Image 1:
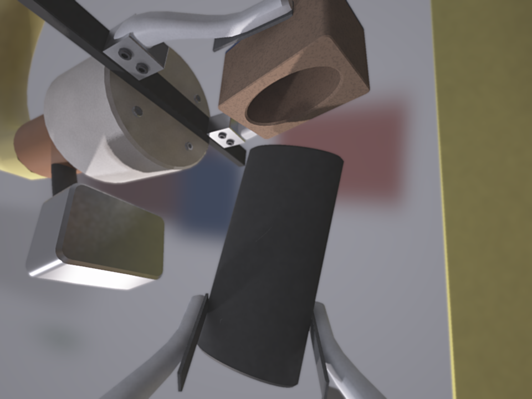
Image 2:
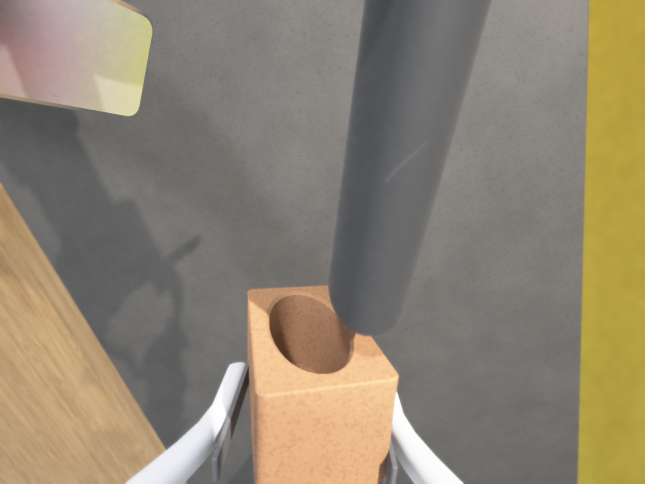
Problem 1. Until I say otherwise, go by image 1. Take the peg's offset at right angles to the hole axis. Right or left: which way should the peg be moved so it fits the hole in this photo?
left
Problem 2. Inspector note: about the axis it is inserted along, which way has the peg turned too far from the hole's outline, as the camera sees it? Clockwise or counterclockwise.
clockwise
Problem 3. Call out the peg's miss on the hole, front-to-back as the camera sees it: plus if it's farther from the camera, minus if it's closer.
+15 mm
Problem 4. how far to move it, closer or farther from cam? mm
closer, 15 mm
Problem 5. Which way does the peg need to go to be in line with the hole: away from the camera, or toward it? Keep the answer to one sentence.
It needs to go toward the camera.
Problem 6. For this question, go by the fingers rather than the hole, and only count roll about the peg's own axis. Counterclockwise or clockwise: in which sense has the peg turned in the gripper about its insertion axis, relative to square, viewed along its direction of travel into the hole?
Counterclockwise
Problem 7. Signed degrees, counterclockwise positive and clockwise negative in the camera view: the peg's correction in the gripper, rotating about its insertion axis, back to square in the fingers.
-23°
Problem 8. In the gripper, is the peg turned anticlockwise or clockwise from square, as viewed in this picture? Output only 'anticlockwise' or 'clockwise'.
anticlockwise
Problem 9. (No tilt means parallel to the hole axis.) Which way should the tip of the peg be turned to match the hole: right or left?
Left
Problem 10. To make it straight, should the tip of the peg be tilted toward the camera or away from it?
The tip should be tilted 8° away from the camera.
